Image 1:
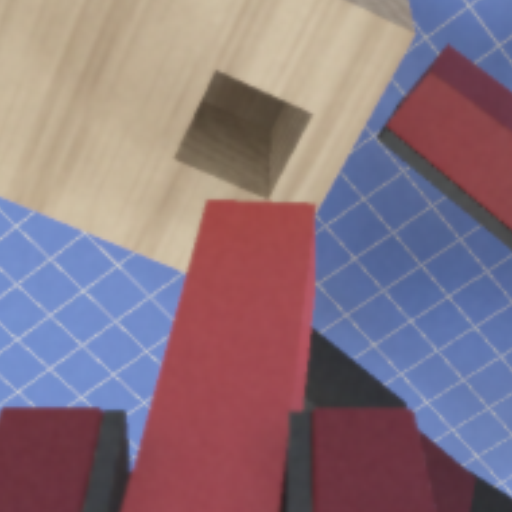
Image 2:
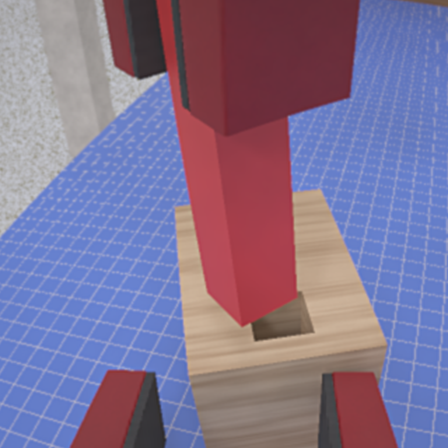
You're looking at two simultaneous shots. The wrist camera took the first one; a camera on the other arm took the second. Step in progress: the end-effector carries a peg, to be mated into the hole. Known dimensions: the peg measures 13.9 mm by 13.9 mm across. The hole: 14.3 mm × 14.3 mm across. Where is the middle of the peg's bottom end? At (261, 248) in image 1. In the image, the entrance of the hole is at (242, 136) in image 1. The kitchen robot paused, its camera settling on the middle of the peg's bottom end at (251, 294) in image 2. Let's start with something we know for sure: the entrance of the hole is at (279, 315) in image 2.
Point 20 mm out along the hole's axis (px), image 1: (236, 205)
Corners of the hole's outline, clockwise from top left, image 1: (215, 69), (313, 114), (268, 199), (173, 158)
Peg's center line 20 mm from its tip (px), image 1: (246, 333)
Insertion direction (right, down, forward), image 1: [-0.01, -0.54, 0.84]
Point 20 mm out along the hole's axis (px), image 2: (278, 251)
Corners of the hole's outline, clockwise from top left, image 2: (245, 298), (302, 291), (314, 332), (254, 341)
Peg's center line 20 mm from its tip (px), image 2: (241, 216)
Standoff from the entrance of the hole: 14.5 mm
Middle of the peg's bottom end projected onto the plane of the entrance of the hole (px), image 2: (254, 339)
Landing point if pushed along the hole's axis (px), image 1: (264, 197)
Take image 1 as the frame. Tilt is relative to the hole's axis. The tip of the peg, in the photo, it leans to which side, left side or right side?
right
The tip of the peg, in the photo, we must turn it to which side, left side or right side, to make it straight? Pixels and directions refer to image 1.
left
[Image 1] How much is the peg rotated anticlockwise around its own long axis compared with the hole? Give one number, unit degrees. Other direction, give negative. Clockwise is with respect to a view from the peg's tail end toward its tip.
26
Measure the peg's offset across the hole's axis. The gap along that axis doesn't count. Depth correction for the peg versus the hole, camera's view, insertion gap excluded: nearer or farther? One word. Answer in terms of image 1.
nearer
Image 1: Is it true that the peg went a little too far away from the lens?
Yes
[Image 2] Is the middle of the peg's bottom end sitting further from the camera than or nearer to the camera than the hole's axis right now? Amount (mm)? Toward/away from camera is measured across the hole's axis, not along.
7.5 mm nearer
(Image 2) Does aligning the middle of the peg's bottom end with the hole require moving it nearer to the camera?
No
